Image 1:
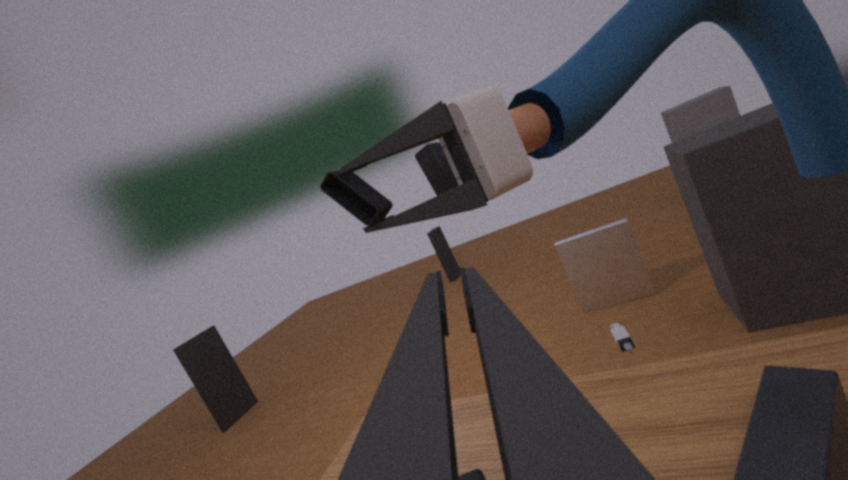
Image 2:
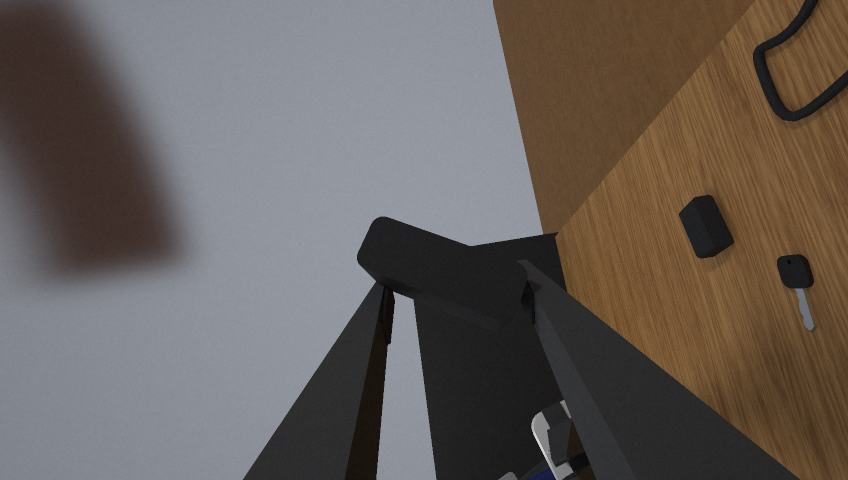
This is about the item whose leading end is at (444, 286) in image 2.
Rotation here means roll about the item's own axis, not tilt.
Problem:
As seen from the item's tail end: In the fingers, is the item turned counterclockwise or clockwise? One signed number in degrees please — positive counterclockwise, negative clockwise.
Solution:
-29
